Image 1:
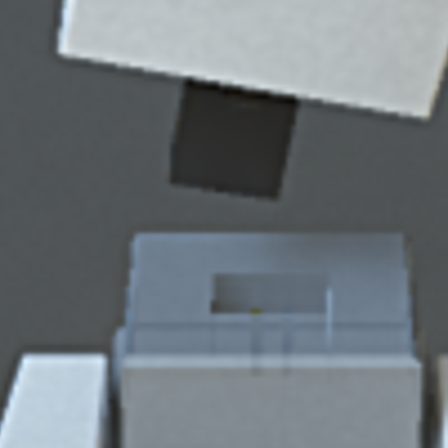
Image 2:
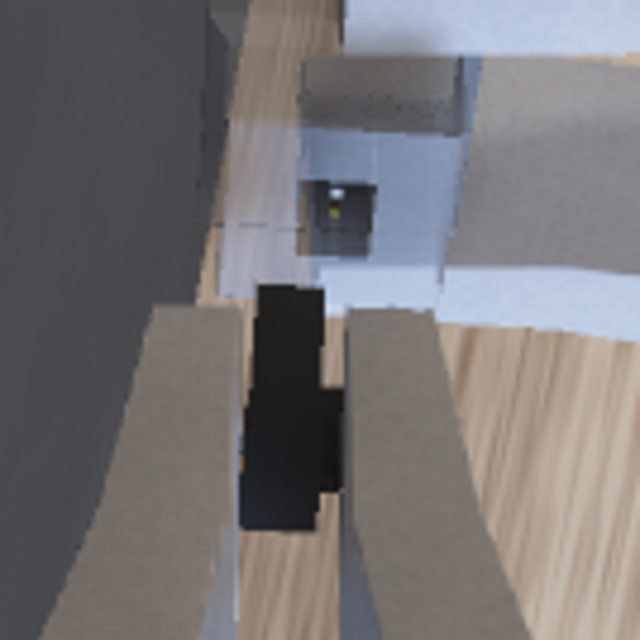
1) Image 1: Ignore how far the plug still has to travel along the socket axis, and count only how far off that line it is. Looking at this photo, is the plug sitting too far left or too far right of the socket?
It's sitting too far left.

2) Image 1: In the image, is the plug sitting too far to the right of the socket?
No

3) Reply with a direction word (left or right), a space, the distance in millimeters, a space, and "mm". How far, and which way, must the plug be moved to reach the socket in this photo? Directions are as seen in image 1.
right 3 mm

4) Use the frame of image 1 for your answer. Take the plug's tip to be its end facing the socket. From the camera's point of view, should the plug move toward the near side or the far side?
Toward the near side.

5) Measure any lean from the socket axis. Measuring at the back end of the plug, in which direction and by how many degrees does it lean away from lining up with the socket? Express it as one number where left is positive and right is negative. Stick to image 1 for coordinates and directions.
-11°
